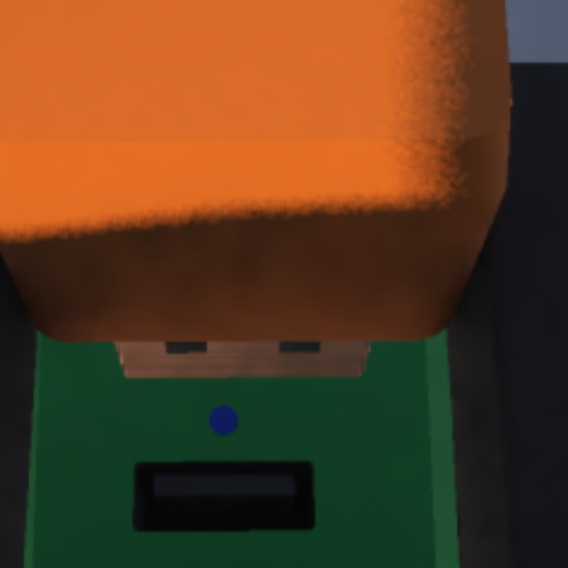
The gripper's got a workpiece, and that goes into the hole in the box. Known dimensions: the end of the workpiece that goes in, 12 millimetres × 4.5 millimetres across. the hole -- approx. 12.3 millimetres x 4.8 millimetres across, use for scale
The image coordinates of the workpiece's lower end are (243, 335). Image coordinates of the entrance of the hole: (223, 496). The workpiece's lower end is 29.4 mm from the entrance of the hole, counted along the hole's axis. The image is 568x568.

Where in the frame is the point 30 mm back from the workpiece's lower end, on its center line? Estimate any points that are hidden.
(237, 74)

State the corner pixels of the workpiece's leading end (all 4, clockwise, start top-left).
(125, 293), (361, 291), (363, 377), (123, 379)

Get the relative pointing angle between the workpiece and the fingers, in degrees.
82°

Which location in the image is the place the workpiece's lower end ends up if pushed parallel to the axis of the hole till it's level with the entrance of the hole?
(245, 456)

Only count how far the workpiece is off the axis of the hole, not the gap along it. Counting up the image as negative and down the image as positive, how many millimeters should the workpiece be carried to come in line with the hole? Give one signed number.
+2.7 mm

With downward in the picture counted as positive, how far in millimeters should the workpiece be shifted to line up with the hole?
+2.7 mm

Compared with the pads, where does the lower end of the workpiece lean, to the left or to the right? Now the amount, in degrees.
0°

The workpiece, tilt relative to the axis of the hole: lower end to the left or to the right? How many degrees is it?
0°

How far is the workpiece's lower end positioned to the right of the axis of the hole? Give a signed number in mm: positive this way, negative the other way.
1.5

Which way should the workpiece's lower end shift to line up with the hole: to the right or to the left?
Left

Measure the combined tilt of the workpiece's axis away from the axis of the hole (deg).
0°
